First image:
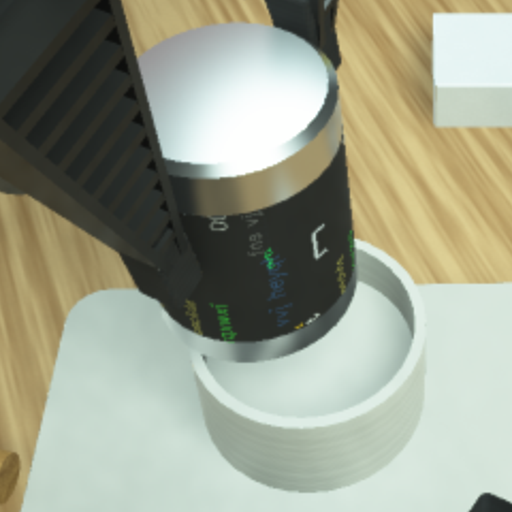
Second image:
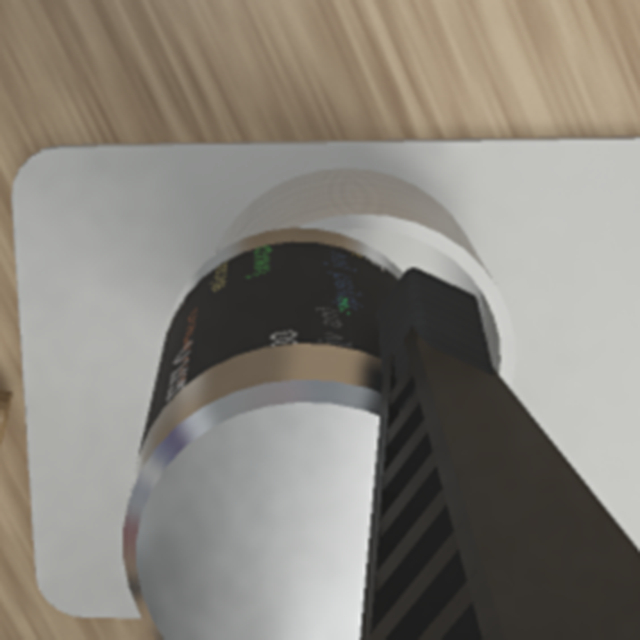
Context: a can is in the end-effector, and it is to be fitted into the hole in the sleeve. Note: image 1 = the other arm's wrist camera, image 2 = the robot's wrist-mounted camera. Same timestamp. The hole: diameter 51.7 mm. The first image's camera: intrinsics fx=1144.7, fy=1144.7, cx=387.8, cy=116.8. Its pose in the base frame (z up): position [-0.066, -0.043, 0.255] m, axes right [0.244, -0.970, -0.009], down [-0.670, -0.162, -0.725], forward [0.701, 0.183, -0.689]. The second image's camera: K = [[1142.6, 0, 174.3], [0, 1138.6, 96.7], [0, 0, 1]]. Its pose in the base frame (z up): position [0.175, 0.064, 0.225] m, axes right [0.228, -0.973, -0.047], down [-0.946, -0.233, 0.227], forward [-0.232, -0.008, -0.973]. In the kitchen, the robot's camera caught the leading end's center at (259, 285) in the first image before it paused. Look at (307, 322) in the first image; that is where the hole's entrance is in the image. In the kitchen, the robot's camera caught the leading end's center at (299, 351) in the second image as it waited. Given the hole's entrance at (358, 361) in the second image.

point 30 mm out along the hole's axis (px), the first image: (299, 241)
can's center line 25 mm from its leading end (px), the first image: (245, 213)
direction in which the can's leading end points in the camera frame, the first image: [0.05, 0.74, 0.67]
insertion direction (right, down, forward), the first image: [0.01, 0.72, 0.69]
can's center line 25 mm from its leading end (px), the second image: (302, 419)
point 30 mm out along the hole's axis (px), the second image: (379, 447)
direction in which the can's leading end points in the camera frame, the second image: [0.08, -0.21, 0.97]
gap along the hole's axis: 7 mm
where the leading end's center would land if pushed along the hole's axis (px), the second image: (296, 333)
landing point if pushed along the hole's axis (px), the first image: (261, 304)
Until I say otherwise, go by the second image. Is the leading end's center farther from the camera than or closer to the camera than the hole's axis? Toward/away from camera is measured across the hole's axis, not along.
closer
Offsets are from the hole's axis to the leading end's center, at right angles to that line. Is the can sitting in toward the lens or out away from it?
in
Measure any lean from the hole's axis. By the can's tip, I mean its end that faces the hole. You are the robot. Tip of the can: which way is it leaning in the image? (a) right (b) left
a
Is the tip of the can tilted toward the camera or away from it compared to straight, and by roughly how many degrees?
Away from the camera, 2°
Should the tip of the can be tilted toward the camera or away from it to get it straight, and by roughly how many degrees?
Toward the camera, 2°
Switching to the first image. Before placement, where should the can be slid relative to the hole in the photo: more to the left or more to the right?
It should be slid more to the right.
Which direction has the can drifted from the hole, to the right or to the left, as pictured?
It has drifted to the left.
